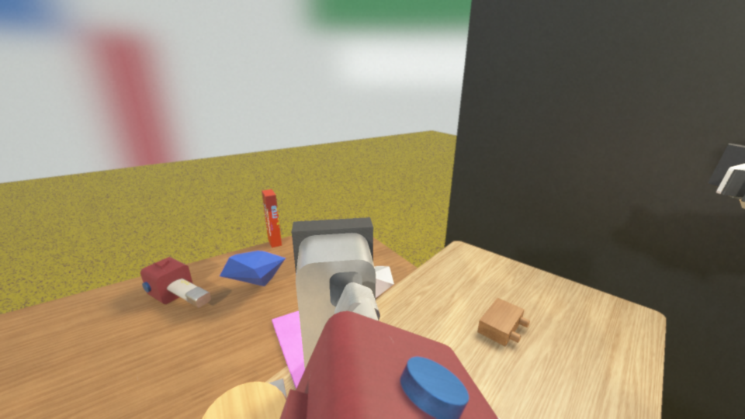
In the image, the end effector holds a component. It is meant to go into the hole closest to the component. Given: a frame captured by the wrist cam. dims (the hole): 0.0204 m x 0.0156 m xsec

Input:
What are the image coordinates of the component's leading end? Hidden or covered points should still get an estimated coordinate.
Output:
(353, 302)

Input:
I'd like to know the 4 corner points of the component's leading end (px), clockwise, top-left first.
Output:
(348, 280), (373, 290), (358, 323), (332, 314)

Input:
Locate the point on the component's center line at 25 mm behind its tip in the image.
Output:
(359, 332)

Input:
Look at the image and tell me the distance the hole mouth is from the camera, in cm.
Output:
16.1 cm

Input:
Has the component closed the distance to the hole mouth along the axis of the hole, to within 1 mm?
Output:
no

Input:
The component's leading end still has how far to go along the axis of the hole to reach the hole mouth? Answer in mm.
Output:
12 mm

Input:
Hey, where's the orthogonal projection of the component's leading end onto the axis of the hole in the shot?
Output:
(348, 307)

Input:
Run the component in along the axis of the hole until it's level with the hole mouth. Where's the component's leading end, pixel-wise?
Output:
(350, 285)

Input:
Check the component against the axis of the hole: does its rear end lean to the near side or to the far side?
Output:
near side

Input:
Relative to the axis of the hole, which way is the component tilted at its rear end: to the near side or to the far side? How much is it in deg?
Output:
14° to the near side

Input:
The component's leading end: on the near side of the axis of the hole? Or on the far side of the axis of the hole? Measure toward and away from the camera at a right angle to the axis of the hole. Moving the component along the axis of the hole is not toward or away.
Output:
near side

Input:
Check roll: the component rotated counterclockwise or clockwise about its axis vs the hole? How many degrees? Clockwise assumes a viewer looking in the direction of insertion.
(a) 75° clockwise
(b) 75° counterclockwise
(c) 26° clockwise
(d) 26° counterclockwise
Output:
c

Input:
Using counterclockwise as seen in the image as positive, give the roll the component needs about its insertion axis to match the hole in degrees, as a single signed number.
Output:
26
